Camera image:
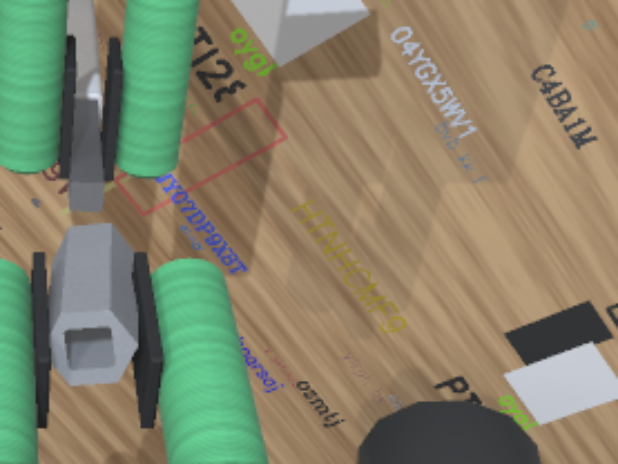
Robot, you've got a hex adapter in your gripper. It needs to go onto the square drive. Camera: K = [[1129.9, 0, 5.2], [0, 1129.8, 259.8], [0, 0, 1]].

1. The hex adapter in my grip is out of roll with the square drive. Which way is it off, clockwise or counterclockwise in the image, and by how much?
Counterclockwise, by 10°.
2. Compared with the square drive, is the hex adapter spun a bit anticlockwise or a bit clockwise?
anticlockwise
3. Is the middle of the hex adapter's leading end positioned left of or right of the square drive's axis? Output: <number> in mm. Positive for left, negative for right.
-0.7
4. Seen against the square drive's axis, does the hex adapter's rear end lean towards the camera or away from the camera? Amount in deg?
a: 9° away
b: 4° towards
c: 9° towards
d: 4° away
c
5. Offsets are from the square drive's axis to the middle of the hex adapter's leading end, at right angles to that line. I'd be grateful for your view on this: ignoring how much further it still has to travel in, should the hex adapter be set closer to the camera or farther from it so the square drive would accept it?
farther
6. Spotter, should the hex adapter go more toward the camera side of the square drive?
No
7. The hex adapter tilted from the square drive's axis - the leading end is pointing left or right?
right
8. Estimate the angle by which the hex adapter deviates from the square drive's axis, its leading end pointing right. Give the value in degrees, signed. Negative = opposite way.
3
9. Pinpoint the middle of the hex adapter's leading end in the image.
(94, 256)
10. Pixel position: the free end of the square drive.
(86, 197)
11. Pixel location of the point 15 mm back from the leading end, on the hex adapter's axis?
(92, 299)
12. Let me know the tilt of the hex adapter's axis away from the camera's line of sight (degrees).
26°
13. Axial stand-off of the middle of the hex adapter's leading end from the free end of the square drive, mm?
26.0 mm
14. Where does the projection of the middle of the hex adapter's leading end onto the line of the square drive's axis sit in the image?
(91, 279)
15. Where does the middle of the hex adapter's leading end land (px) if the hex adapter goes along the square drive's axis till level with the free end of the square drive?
(89, 175)
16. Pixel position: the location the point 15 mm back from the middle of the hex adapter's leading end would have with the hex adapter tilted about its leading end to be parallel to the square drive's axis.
(97, 312)
